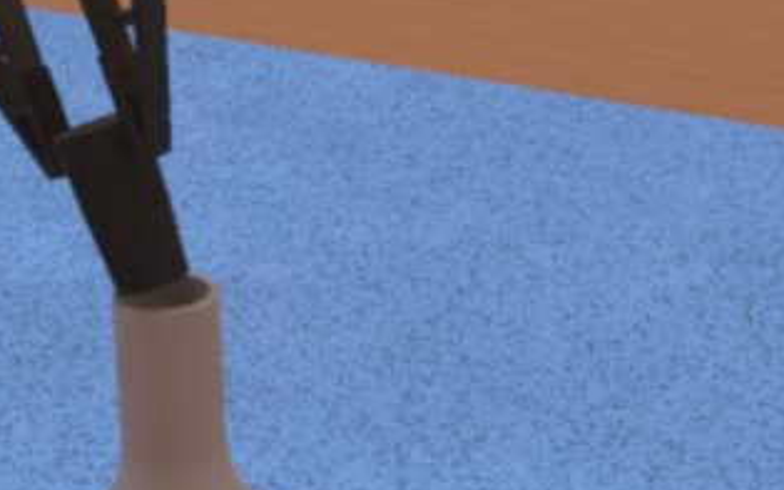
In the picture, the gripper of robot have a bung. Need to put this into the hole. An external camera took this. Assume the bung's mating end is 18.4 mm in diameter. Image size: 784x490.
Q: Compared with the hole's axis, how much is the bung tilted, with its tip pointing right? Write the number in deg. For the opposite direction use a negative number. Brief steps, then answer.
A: Tip at (153, 282)
30 mm back along its center line: (105, 148)
If it were straight, that would be at (146, 147)
The difference has a component of 40.7 px left
At about 4.91 px/mm, that's 40.7 / 4.91 = 8.3 mm
Its back end leans asin(8.3 / 30) = 16° that way, so its tip points right
Final answer: 16
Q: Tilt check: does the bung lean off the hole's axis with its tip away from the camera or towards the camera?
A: Towards
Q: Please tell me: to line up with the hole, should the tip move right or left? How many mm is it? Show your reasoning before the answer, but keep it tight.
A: Tip at (153, 282), hole at (165, 291)
Gap along the axis ≈ 3.8 mm
Pushed straight in, it lands at (154, 299)
Its miss has a component of 11.4 px left
Scale that way ≈ 4.77 px/mm
Offset = 11.4 / 4.77 = 2.4 mm
Final answer: Right, 2.4 mm
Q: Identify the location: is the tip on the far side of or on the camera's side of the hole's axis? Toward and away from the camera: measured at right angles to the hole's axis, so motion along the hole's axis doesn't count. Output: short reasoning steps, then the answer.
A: Tip at (153, 282), hole at (165, 291)
Gap along the axis ≈ 3.8 mm
Pushed straight in, it lands at (154, 299)
Its miss has a component of 7.3 px towards the camera
Scale that way ≈ 1.88 px/mm
Offset = 7.3 / 1.88 = 3.9 mm
Final answer: Camera's side
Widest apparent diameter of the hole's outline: 88 px
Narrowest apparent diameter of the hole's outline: 35 px
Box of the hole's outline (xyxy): [121, 273, 209, 308]
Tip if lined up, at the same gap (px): (164, 274)
